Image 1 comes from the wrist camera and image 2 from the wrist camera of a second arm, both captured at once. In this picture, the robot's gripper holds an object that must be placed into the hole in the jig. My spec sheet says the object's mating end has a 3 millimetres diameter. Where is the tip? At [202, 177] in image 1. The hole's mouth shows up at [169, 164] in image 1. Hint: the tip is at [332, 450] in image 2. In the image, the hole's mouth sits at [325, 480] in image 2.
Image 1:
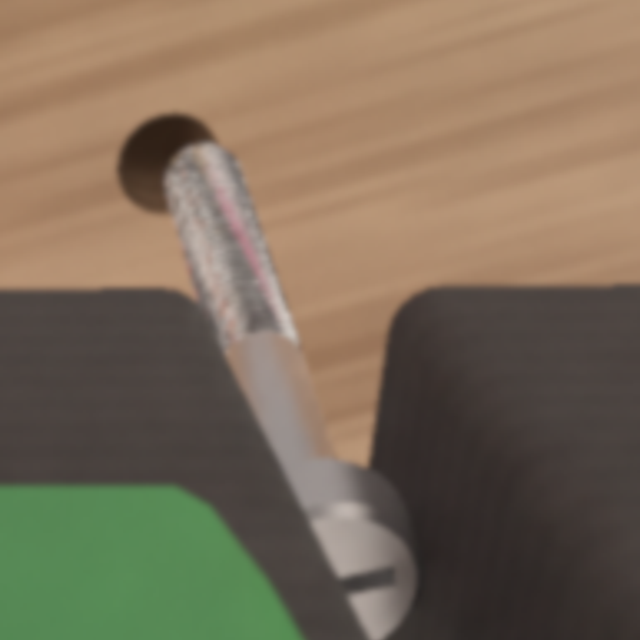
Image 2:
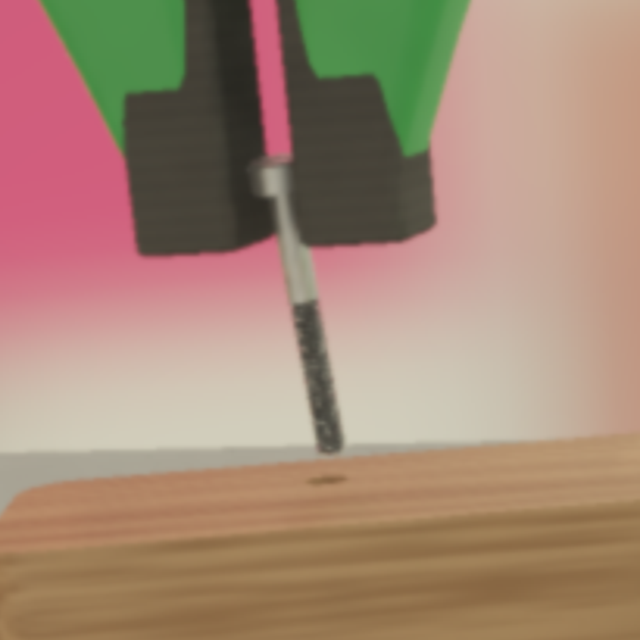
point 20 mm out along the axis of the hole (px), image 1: [279, 348]
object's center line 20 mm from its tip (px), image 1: [286, 452]
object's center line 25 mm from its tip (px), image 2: [282, 187]
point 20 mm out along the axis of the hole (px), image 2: [304, 267]
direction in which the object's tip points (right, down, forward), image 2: [0.15, 0.89, 0.43]
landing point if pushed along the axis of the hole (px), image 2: [334, 479]
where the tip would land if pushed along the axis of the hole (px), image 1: [189, 156]

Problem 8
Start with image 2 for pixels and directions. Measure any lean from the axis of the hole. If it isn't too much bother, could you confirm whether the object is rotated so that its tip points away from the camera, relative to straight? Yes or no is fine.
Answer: Yes

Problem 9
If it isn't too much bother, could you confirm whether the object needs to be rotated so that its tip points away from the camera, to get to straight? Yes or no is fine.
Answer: No

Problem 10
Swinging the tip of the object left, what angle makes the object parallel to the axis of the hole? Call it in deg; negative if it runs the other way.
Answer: +5

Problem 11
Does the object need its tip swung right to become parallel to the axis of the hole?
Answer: no
